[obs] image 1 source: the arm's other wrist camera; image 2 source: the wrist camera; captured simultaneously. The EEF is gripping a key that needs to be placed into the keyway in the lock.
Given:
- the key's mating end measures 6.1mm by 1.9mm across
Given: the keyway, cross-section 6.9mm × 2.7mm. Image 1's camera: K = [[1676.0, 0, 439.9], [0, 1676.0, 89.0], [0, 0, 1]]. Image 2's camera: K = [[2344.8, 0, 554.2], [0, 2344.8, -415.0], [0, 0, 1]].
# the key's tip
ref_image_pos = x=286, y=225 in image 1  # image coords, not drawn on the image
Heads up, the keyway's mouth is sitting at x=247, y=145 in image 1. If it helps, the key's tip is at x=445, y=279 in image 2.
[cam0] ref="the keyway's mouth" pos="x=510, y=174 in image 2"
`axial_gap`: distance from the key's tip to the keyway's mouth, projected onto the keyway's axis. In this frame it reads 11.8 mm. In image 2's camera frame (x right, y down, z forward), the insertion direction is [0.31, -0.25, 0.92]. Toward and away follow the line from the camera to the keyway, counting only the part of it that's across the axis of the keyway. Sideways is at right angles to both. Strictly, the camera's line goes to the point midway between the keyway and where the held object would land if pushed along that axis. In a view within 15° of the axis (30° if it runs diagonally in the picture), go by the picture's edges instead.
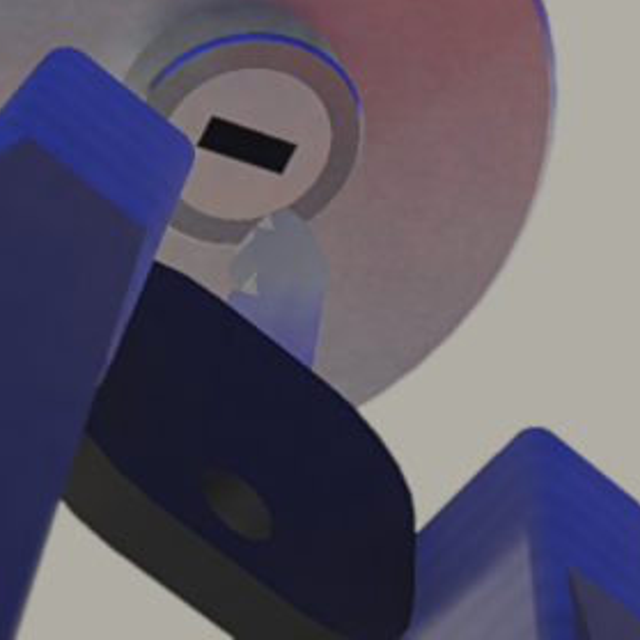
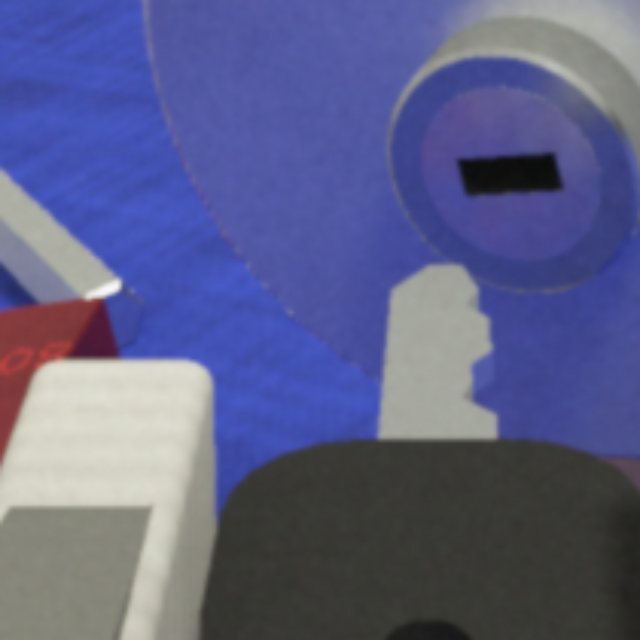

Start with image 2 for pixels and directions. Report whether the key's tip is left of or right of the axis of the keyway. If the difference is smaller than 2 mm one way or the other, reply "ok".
ok
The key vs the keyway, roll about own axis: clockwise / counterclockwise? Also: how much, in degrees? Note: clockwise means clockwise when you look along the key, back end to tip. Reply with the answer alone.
14° clockwise
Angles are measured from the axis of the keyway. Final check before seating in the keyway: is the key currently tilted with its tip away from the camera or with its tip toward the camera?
It is tilted with its tip 13° away from the camera.
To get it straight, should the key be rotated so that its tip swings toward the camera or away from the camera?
Toward the camera
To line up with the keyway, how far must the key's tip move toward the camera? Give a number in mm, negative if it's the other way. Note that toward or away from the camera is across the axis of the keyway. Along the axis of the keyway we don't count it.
0.4
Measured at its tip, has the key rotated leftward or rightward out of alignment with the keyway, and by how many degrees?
Leftward, 15°
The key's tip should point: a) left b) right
b
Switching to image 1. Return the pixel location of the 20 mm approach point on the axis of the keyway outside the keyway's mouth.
x=310, y=302
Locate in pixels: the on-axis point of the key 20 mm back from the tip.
x=253, y=365
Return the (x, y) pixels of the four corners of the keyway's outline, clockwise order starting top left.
x=211, y=114, x=298, y=144, x=281, y=175, x=195, y=146
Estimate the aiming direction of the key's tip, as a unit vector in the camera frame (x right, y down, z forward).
[0.00, -0.29, 0.96]
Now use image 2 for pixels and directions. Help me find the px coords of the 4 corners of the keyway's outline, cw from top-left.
x=456, y=158, x=555, y=152, x=564, y=190, x=465, y=196
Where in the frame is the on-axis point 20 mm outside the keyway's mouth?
x=391, y=345
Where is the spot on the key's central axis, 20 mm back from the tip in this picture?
x=436, y=473
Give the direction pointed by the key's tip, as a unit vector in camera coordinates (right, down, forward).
[-0.02, -0.20, 0.98]
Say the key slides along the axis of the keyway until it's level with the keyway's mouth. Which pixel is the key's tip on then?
x=511, y=183
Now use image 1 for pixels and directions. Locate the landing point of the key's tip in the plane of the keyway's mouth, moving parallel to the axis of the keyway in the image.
x=251, y=138
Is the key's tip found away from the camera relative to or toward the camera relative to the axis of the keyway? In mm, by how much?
0.4 mm toward
